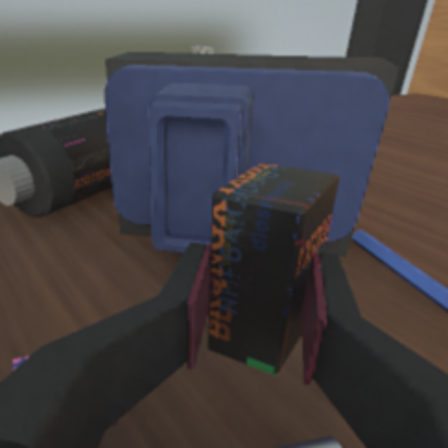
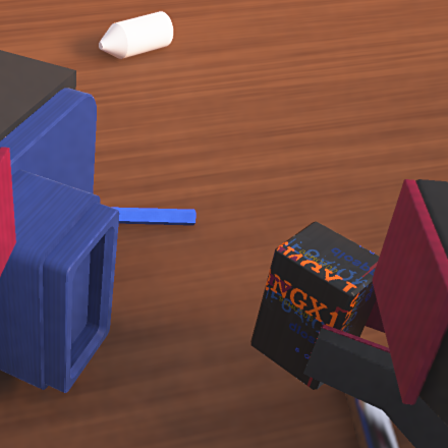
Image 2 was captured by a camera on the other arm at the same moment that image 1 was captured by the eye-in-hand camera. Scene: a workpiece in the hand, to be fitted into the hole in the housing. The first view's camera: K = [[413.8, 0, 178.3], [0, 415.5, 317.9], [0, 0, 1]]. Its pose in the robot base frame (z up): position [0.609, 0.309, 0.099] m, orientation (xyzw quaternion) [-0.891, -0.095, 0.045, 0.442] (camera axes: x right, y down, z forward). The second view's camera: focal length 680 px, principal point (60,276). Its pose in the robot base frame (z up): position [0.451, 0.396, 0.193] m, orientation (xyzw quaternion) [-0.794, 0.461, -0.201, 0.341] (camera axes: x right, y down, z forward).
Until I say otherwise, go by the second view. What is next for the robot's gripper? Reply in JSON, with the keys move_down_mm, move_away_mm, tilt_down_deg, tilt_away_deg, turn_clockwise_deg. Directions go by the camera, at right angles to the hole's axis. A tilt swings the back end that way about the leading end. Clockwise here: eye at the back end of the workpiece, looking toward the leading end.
{"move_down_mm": 26.4, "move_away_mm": -22.0, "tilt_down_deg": -14, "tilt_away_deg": 15, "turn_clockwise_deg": 1}
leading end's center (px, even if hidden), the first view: (286,249)
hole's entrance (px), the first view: (191,188)
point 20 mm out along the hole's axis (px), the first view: (180,209)
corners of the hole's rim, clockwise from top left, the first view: (162,121), (224,125), (216,245), (164,239)
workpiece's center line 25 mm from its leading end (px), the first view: (246,293)
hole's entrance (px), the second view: (91,305)
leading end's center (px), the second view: (280,285)
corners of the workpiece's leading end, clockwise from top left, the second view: (275,248), (312,222), (284,315), (250,342)
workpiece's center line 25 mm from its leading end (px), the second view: (351,330)
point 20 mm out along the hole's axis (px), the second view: (151,330)
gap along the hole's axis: 48 mm
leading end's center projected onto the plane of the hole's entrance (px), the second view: (139,235)
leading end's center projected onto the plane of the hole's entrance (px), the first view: (287,186)
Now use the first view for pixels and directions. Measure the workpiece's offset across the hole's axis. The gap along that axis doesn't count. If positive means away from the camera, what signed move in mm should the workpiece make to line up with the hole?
+9 mm
